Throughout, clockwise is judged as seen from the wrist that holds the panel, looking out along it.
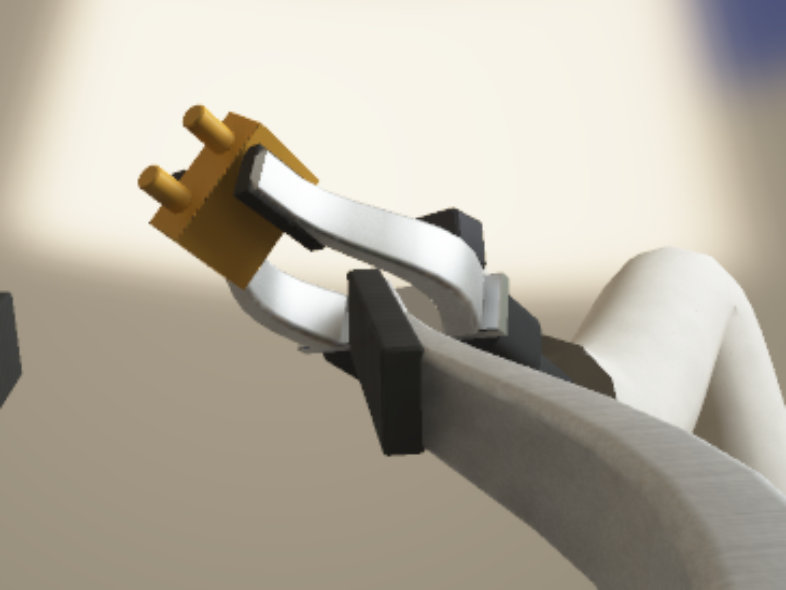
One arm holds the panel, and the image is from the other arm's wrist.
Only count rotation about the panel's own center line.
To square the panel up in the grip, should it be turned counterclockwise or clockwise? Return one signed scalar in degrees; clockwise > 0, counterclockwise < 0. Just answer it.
+30
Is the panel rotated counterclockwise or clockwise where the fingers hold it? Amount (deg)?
30° counterclockwise
